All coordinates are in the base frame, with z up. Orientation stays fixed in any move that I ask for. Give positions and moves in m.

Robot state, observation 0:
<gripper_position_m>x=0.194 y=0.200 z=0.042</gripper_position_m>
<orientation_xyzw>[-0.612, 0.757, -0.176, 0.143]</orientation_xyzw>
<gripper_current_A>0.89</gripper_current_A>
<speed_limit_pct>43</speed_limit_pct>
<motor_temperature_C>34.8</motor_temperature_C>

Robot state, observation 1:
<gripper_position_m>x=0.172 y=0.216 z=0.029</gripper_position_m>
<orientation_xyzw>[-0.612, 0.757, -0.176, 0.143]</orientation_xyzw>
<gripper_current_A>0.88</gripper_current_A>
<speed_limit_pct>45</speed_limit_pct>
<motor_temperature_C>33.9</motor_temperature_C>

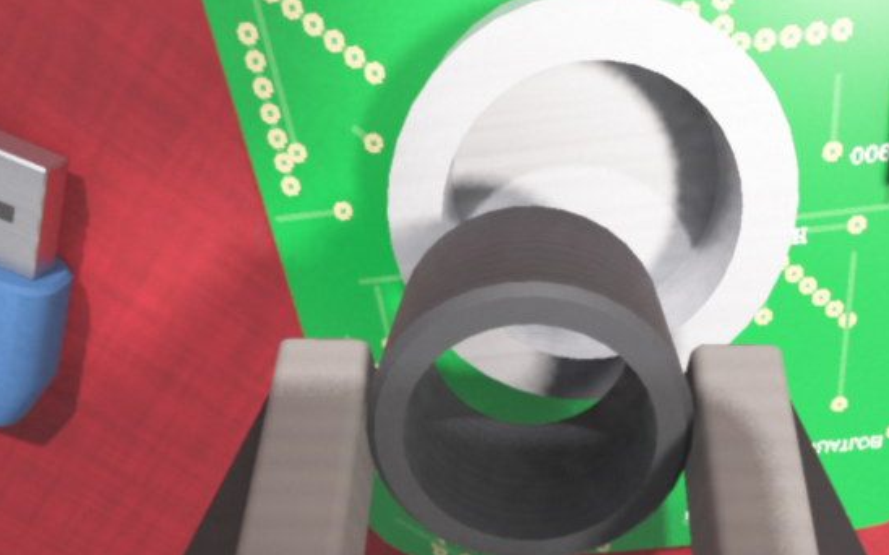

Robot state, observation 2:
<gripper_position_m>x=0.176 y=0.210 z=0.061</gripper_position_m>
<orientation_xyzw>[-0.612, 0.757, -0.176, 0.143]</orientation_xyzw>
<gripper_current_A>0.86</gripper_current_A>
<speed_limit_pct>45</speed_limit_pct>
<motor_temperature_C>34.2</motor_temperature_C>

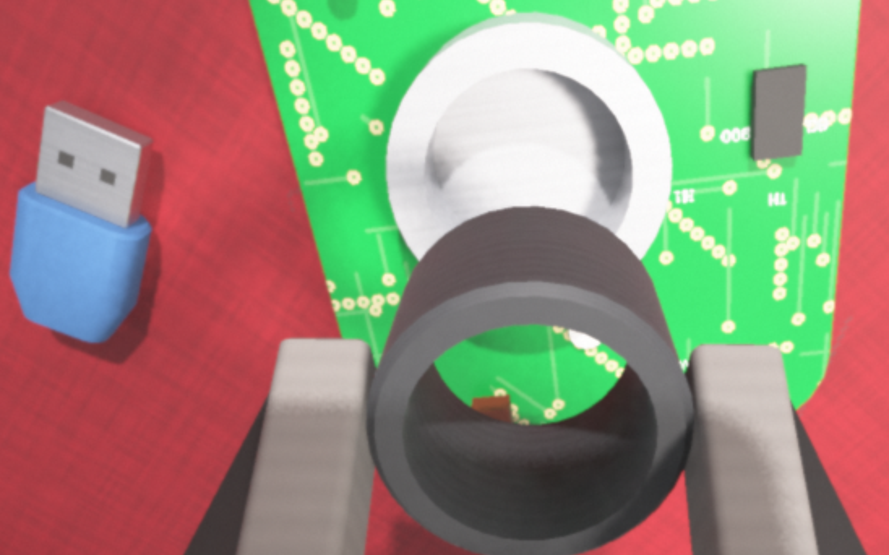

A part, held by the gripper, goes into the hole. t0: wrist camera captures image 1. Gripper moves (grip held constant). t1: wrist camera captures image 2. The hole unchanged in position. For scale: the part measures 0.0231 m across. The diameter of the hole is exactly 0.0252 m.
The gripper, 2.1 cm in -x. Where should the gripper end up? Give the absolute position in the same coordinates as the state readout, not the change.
x=0.155 y=0.210 z=0.061
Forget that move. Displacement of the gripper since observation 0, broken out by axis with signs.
x=-0.018 y=0.010 z=0.019
